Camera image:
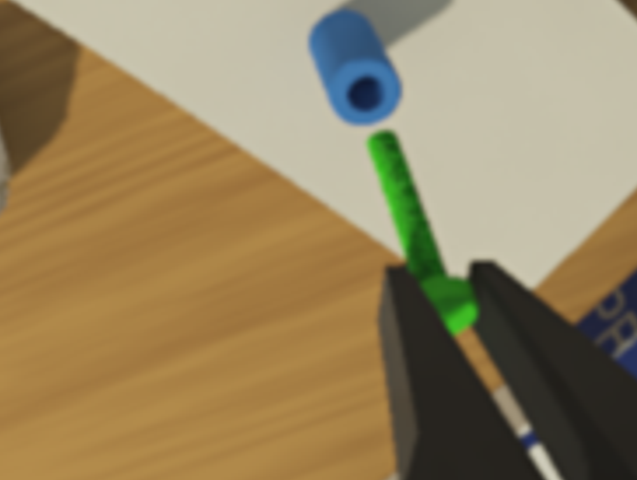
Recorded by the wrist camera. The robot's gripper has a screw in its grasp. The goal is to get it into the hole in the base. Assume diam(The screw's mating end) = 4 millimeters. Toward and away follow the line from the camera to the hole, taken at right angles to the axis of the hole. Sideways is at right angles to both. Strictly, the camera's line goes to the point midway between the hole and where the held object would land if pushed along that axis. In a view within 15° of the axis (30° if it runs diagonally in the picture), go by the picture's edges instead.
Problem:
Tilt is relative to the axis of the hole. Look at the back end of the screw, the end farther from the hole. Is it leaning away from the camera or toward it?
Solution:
Away
